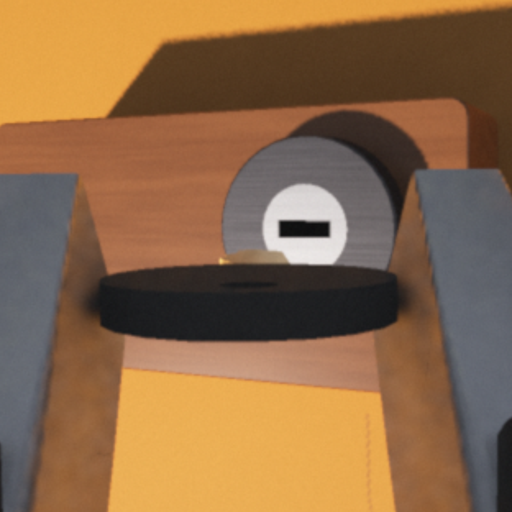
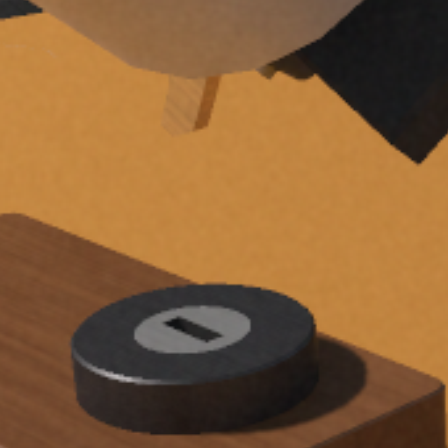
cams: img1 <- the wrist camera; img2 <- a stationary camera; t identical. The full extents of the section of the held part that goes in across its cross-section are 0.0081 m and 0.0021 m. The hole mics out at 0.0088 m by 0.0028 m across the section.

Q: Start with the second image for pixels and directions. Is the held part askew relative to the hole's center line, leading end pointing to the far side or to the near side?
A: far side
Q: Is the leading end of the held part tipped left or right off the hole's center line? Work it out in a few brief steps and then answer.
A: Leading end at (173, 128)
10 mm back along its center line: (191, 58)
If it were straight, that would be at (165, 43)
The difference has a component of 24.0 px right
At about 8.97 px/mm, that's 24.0 / 8.97 = 2.7 mm
Its tail end leans asin(2.7 / 10) = 16° that way, so its leading end points left
Answer: left
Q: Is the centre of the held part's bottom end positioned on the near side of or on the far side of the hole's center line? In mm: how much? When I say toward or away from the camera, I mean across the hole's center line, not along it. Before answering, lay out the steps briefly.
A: The second image: leading end at (173, 128), hole at (192, 329)
The first image: leading end at (248, 258), hole at (304, 229)
Let g be the gap along the axis, d the offset away from the second image's camera, and s the offset to the right in the second image
s ≈ 0.0 mm
In the second image it looks 23.0 mm out along the axis: 0.92 g + 0.39 d = 23.0
In the first image it looks 2.6 mm across the axis (down is positive): -0.7 d - 0.72 s = 2.6
Solving: g = 26.6 mm, d = -3.7 mm
Answer: near side, 3.7 mm
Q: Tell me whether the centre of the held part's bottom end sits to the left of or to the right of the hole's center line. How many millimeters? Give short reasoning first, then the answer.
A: Leading end at (173, 128), hole at (192, 329)
Gap along the axis ≈ 26.7 mm
Pushed straight in, it lands at (194, 342)
Its miss has a component of 0.2 px right
Scale that way ≈ 8.35 px/mm
Offset = 0.2 / 8.35 = 0.0 mm
Answer: 0.0 mm
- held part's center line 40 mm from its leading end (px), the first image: (249, 298)
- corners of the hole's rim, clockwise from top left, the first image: (278, 220), (330, 220), (330, 238), (278, 237)
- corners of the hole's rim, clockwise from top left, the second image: (161, 323), (179, 316), (224, 335), (206, 342)
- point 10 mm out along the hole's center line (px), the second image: (185, 252)
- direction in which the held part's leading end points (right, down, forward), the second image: [-0.23, 0.70, 0.68]
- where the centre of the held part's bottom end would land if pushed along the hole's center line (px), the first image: (322, 243)
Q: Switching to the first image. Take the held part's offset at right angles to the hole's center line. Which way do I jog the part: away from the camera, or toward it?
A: away
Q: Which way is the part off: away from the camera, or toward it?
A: toward
